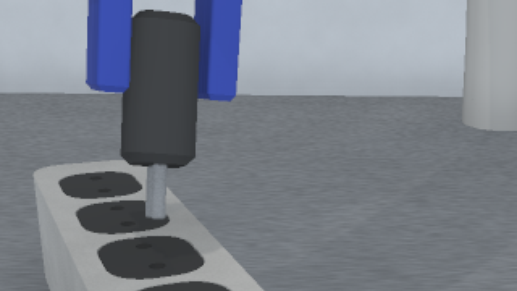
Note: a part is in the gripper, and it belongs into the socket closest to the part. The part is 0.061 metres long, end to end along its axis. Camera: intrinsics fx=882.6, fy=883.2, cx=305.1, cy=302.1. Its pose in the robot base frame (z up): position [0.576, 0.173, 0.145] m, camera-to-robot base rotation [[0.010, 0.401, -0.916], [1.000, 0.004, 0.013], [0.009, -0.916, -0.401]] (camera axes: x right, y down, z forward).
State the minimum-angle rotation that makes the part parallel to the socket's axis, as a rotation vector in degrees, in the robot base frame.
[3, 18, 0]
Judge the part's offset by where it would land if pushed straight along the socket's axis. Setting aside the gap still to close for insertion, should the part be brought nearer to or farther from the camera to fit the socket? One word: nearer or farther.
nearer
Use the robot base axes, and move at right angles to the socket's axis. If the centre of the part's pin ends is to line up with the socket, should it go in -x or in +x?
+x
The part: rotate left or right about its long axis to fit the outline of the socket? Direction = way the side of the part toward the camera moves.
Right
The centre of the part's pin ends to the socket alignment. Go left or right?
Left
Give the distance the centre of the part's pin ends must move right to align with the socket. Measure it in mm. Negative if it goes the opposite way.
-2
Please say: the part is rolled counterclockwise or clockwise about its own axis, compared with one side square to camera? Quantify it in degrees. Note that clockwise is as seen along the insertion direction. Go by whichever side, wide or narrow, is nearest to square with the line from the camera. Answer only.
5.7° counterclockwise
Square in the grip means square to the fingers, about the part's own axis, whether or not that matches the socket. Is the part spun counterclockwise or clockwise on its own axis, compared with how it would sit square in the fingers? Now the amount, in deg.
8.8° clockwise
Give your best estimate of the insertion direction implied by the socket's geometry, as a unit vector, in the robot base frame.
[0.00, 0.00, -1.00]
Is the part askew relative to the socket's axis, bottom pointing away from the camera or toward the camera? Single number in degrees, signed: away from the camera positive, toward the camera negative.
-17.1
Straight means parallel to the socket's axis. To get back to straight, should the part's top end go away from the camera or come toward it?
Toward
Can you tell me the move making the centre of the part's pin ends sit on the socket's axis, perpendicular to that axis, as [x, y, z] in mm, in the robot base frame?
[6.0, -1.2, 0.0]
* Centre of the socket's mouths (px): (150, 255)
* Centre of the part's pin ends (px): (154, 218)
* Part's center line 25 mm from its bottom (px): (157, 139)
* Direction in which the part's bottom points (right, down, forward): [-0.05, 0.99, 0.10]
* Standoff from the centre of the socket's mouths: 11 mm
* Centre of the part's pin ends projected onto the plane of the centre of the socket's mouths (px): (156, 249)
